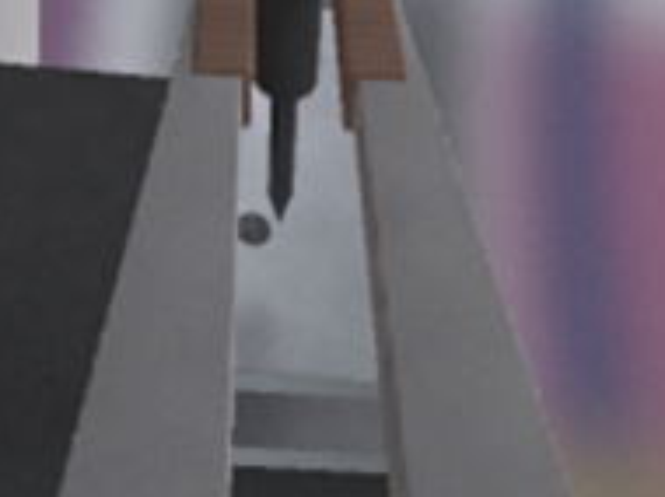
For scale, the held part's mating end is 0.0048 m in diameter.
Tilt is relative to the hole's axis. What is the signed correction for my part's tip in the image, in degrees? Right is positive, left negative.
-8°
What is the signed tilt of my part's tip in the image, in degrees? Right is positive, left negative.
8°
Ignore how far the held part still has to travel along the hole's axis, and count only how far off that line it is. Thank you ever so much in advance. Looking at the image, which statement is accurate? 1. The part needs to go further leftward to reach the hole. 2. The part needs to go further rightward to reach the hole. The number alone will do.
1
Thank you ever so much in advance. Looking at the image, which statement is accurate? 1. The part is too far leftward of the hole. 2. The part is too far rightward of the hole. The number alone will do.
2
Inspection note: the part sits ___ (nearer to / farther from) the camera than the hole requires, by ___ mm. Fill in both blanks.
Nearer to, 5.3 mm
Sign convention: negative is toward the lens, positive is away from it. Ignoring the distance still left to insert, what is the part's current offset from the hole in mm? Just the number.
-5.3
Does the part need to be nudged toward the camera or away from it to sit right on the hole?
Away from it
